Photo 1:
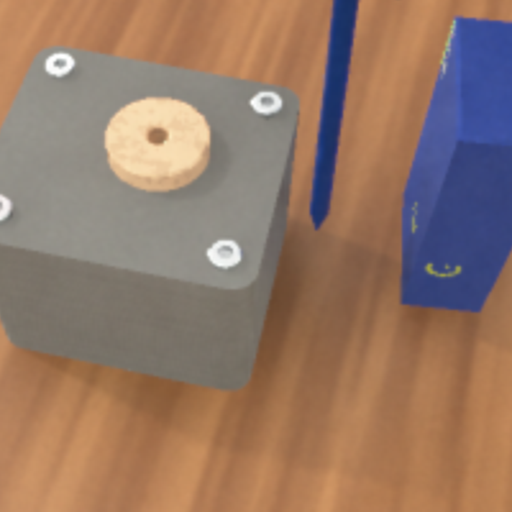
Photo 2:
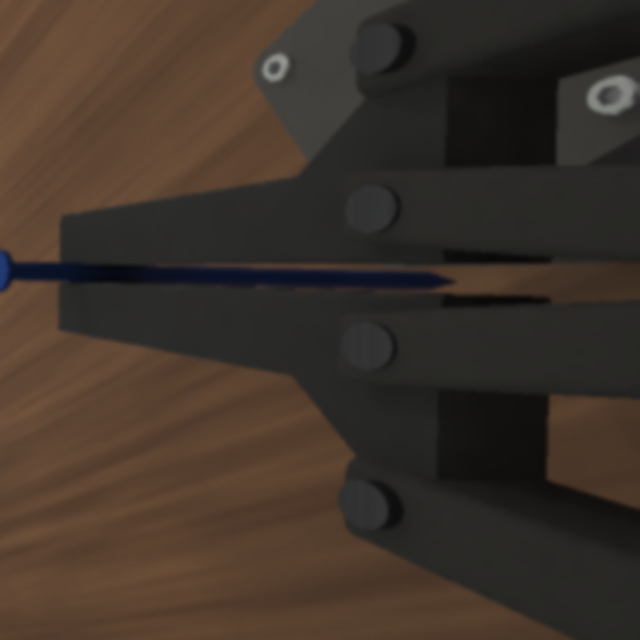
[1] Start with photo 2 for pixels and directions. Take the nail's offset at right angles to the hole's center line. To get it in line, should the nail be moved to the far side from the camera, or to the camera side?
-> To the far side from the camera, 6.7 mm.
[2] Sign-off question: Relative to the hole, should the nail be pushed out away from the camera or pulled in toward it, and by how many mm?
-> Out away from the camera, 6.7 mm
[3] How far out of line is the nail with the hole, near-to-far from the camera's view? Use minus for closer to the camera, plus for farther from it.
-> -6.7 mm
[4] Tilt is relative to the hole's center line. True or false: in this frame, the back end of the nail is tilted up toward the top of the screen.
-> True
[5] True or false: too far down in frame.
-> True
